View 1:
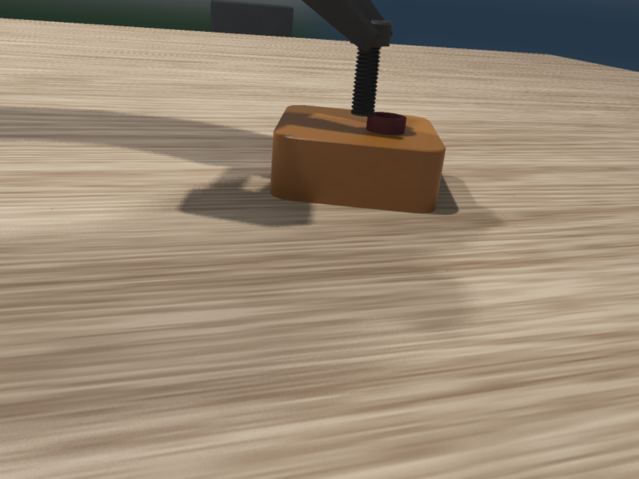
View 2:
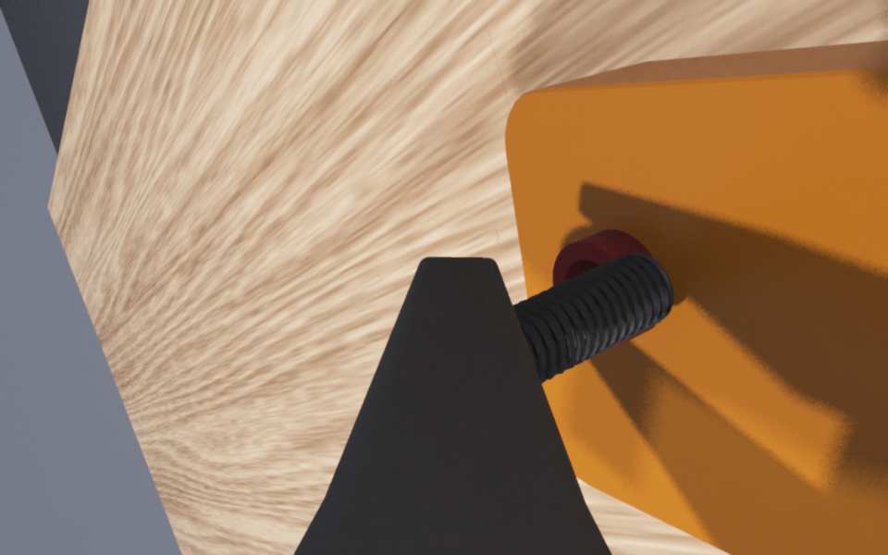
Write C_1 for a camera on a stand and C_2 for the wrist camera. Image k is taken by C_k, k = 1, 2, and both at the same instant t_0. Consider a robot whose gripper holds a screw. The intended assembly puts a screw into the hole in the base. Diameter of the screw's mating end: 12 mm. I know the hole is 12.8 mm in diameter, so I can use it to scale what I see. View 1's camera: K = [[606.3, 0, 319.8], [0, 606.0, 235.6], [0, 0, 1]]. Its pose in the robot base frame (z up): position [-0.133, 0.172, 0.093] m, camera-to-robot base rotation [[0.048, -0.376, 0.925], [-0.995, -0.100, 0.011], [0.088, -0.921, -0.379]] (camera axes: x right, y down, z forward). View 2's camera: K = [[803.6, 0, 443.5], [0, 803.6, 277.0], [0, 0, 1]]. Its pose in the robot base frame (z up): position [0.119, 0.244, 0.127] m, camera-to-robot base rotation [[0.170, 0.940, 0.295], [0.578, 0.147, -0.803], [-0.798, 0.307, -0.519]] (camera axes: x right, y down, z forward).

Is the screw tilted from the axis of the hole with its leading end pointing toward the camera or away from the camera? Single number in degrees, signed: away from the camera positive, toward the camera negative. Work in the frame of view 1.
0
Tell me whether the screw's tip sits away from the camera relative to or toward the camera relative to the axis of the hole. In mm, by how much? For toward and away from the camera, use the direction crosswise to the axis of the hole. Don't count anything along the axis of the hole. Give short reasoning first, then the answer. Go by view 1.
View 1: leading end at [362, 114], hole at [387, 115]
View 2: leading end at [645, 286], hole at [591, 295]
Let g be the gap along the axis, d the offset away from view 1's camera, and s the offset to the right in view 1
s ≈ -12.1 mm
In view 1 it looks -0.6 mm out along the axis: 0.98 g + 0.18 d = -0.6
In view 2 it looks 2.2 mm across the axis (down is positive): 0.87 d - 0.5 s = 2.2
Solving: g = 0.2 mm, d = -4.4 mm
Answer: Toward, 4.4 mm
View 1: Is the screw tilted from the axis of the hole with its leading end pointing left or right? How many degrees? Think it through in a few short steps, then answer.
Leading end at [362, 114]
30 mm back along its center line: [369, 50]
If it were straight, that would be at [369, 50]
The difference has a component of 0.8 px left
At about 2.14 px/mm, that's 0.8 / 2.14 = 0.4 mm
Its back end leans asin(0.4 / 30) = 1° that way, so its leading end points right
Answer: Right, 1 degree
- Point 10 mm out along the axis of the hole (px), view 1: [389, 95]
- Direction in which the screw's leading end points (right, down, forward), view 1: [-0.08, 0.92, 0.37]
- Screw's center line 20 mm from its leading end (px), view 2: [553, 331]
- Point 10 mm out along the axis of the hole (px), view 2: [548, 315]
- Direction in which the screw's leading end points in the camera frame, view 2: [0.79, -0.31, 0.53]
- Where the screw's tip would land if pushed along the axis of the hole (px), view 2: [645, 286]
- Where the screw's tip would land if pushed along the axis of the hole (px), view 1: [362, 114]
